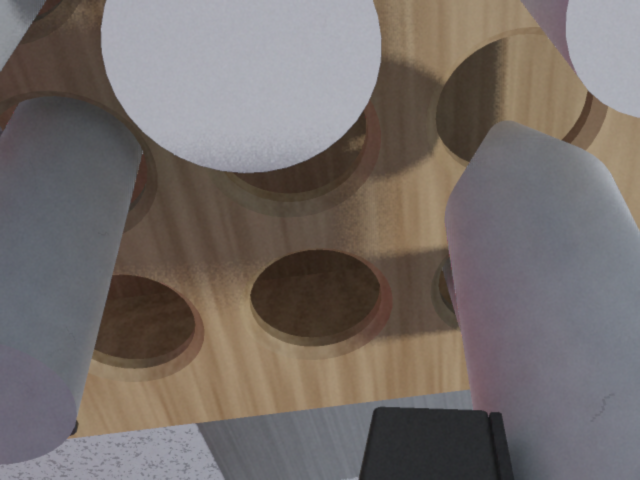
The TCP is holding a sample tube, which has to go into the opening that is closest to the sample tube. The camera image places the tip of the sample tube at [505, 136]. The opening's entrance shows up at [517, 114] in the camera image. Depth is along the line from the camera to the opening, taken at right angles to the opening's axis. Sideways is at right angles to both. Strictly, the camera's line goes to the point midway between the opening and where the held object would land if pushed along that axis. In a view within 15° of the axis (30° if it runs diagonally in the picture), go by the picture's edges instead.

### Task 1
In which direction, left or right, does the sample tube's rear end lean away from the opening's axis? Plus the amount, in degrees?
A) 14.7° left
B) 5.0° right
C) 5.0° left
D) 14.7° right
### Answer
C
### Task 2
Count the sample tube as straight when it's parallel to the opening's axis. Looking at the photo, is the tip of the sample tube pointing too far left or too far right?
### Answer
It's pointing too far right.
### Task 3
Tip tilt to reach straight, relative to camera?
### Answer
3.1° toward the camera.
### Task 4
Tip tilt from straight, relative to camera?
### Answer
3.1° away from the camera.
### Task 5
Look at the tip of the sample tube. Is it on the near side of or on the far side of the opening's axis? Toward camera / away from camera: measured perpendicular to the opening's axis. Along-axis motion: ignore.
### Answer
near side
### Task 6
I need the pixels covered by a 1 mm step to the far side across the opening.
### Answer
4.9
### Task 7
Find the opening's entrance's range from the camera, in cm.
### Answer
12.9 cm
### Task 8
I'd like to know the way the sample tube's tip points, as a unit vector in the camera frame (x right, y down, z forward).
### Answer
[0.04, -0.61, 0.79]
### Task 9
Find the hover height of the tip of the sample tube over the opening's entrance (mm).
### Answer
8.0
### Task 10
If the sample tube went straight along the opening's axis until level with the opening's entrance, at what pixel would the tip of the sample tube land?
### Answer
[493, 111]
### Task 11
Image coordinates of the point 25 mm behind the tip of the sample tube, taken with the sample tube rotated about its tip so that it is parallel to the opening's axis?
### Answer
[555, 233]
